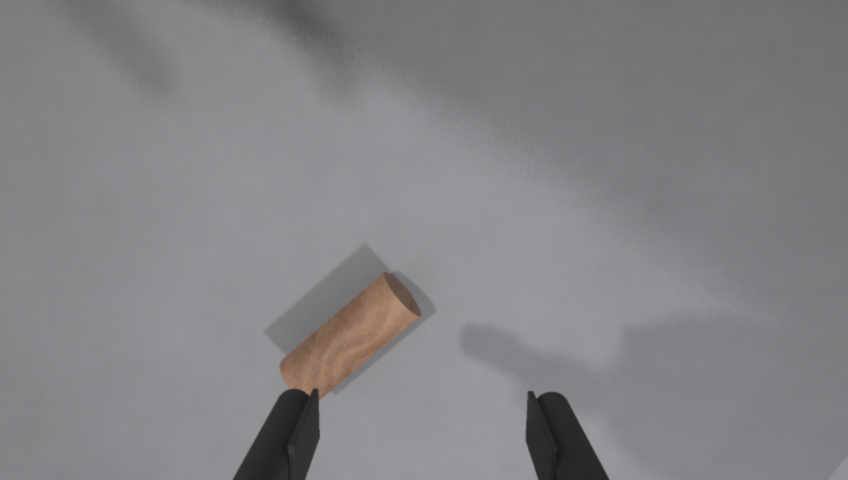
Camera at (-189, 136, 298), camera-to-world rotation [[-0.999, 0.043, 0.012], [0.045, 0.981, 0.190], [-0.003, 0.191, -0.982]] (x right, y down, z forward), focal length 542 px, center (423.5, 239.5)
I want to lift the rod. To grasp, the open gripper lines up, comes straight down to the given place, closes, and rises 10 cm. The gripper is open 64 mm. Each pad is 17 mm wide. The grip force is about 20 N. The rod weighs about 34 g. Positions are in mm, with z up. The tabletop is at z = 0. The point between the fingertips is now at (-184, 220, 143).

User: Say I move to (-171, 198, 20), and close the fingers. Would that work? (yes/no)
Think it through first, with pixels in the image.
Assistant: Open fingertips: (335, 255) and (457, 257)
Their height above the table: 20 mm
Way in: clear.
Between the pads: nothing. They close 3 mm to the side of it.
Answer: no
